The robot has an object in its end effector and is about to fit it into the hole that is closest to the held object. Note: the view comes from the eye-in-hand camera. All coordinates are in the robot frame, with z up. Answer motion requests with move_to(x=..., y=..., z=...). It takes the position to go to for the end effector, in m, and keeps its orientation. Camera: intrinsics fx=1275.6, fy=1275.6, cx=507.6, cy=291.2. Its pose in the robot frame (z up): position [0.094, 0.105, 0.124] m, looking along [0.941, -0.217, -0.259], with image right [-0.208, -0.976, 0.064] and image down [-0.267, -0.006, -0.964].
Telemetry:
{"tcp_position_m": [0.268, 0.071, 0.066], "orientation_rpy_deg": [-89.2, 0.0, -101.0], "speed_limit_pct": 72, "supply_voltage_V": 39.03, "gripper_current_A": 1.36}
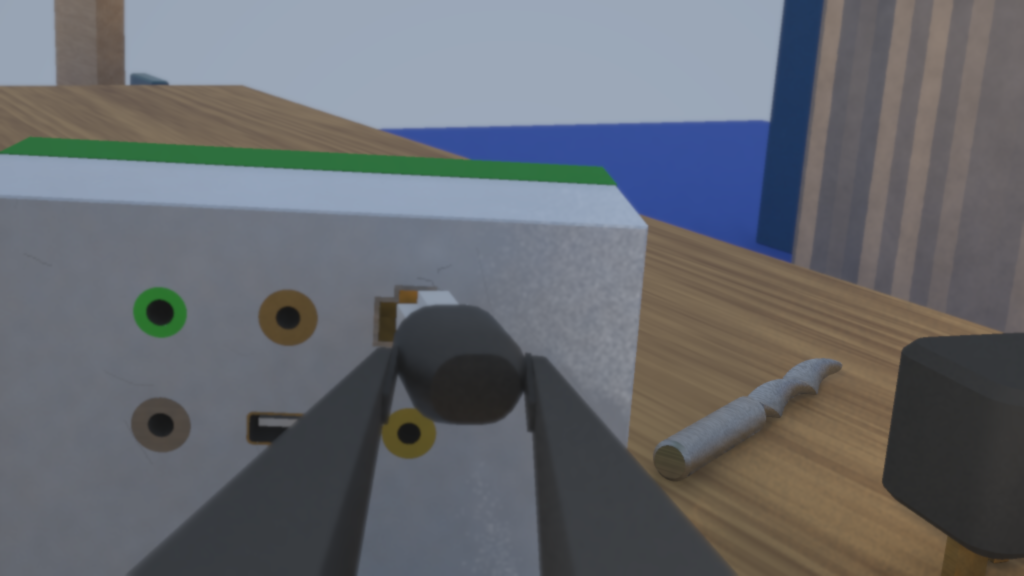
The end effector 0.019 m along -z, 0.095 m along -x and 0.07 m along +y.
move_to(x=0.173, y=0.141, z=0.047)
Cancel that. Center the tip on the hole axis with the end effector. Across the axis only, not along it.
move_to(x=0.268, y=0.074, z=0.063)
